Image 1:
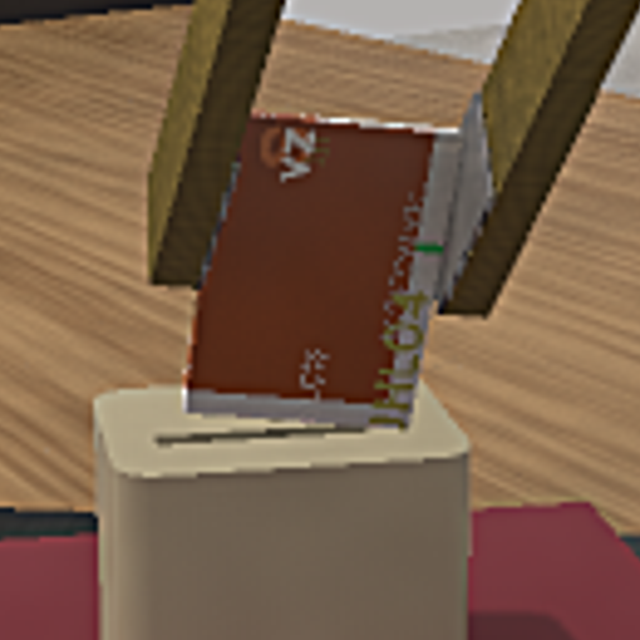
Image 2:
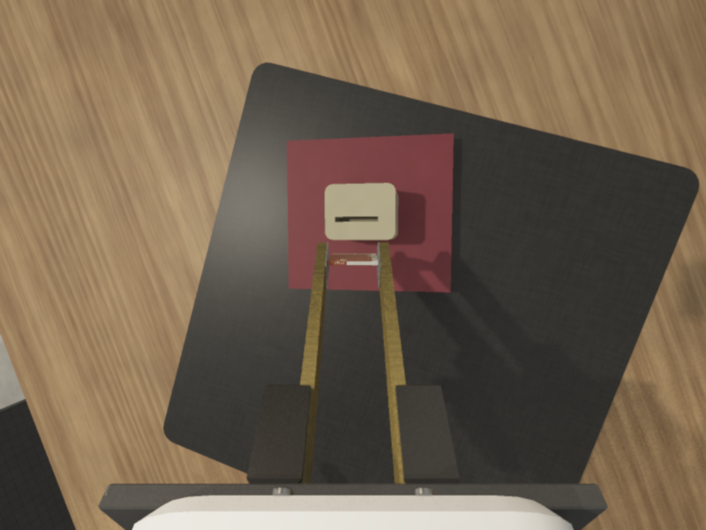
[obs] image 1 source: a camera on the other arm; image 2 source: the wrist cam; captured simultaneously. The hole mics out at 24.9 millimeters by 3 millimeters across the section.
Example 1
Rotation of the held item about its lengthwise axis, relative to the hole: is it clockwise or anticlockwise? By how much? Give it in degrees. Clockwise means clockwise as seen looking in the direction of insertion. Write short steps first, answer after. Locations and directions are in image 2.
Across its leading end, its midline runs from [331, 255] to [375, 255]
Matched to the hole, that would run from [331, 255] to [375, 255]
So it's rolled about 0°
So: 0°

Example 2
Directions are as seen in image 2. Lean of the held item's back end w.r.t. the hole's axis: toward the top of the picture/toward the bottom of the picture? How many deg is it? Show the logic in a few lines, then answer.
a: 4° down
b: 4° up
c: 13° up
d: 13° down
Leading end at [353, 255]
30 mm back along its center line: [352, 262]
If it were straight, that would be at [343, 258]
The difference has a component of 4.2 px toward the bottom of the picture
At about 2.12 px/mm, that's 4.2 / 2.12 = 2.0 mm
Its back end leans asin(2.0 / 30) = 4° that way, so its leading end points toward the top of the picture
So: a

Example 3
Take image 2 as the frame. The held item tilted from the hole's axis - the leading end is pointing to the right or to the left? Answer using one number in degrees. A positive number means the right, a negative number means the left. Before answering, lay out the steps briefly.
Leading end at [353, 255]
30 mm back along its center line: [352, 262]
If it were straight, that would be at [343, 258]
The difference has a component of 9.2 px to the right
At about 2.09 px/mm, that's 9.2 / 2.09 = 4.4 mm
Its back end leans asin(4.4 / 30) = 8° that way, so its leading end points to the left
So: -8

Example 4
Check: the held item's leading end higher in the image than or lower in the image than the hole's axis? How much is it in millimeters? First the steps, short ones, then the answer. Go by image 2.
Leading end at [353, 255], hole at [356, 219]
Gap along the axis ≈ 8.5 mm
Pushed straight in, it lands at [356, 254]
Its miss has a component of 35.3 px toward the bottom of the picture
Scale that way ≈ 1.76 px/mm
Offset = 35.3 / 1.76 = 20.1 mm
So: 20.1 mm lower
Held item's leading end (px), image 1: [294, 418]
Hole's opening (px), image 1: [263, 434]
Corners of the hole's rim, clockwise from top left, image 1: [154, 436], [368, 422], [374, 431], [157, 445]
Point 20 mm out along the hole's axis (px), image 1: [262, 264]
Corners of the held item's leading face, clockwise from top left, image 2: [331, 253], [375, 253], [375, 257], [331, 257]
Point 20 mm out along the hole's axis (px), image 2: [350, 217]
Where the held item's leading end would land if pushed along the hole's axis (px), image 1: [295, 495]
